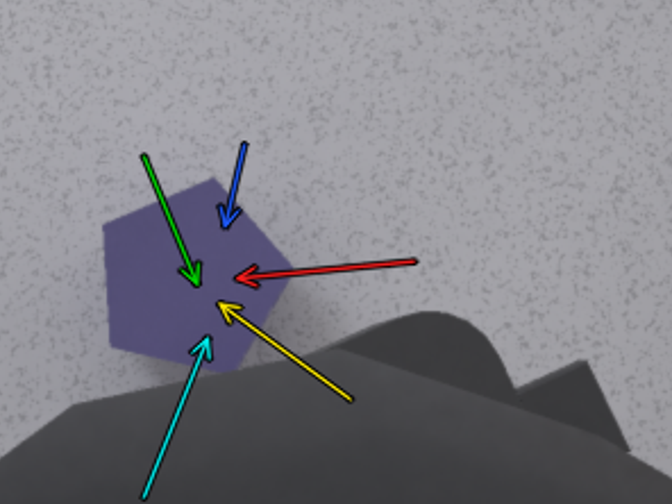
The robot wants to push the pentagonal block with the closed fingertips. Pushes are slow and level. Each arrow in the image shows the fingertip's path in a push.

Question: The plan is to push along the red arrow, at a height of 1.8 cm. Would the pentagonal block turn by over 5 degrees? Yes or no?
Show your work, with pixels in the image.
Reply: The push goes from (414, 261) to (237, 278).
In the image, it goes mostly left.
The center of mass is at (195, 282).
The push's line passes through the center of mass.
Pushing left, through the center of mass, slides it with almost no turn.
Answer: No
